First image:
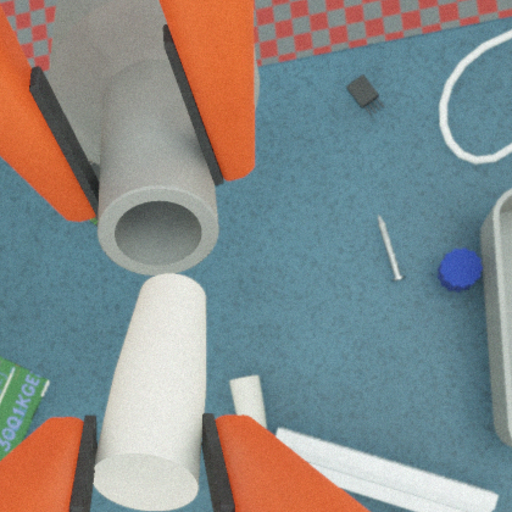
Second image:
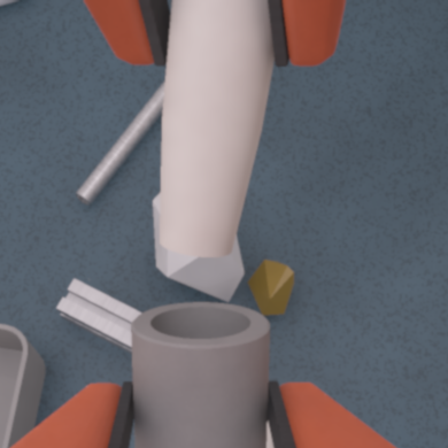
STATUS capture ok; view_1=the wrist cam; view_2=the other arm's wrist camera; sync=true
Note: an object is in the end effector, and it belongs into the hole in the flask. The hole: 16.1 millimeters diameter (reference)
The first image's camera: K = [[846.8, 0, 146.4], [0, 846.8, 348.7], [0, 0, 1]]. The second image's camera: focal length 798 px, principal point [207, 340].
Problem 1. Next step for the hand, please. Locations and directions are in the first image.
Tilt the object's rear end 8 degrees right, pivoting on its tip. Shift the object 2 mm left and 5 mm closer to the camera. Then push it straight in.
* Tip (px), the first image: [172, 297]
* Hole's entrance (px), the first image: [158, 234]
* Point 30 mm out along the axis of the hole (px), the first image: [162, 361]
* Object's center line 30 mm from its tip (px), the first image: [152, 433]
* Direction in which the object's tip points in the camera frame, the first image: [0.13, -0.76, 0.64]
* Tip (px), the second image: [195, 245]
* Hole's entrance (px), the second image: [200, 322]
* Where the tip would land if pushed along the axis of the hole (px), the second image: [196, 311]
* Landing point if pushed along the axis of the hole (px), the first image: [170, 253]
